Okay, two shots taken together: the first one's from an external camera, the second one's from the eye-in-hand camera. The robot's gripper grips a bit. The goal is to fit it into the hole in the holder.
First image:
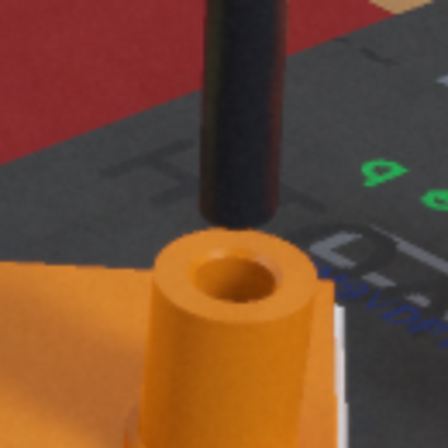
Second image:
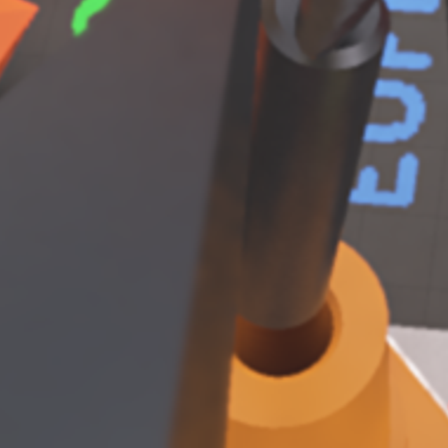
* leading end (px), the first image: [238, 210]
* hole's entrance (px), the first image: [235, 275]
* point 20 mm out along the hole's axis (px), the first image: [248, 163]
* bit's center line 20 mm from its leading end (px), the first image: [242, 107]
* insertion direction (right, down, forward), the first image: [0.00, 0.73, 0.68]
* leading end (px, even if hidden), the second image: [274, 284]
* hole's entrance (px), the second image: [280, 323]
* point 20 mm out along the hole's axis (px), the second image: [270, 239]
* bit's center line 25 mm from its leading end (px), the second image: [297, 162]
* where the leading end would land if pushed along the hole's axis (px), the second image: [280, 330]
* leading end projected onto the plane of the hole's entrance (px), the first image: [230, 273]

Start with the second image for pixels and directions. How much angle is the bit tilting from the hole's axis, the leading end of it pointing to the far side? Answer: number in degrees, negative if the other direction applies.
-1

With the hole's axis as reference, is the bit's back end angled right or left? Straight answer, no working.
right

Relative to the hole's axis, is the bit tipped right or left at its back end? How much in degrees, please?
9° right

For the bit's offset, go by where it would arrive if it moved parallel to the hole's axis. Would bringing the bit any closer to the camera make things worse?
Yes

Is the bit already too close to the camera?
Yes

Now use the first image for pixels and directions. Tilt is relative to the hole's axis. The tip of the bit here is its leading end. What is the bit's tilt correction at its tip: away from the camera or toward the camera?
The tip needs 8° toward the camera.

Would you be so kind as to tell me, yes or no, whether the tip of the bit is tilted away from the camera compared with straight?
Yes
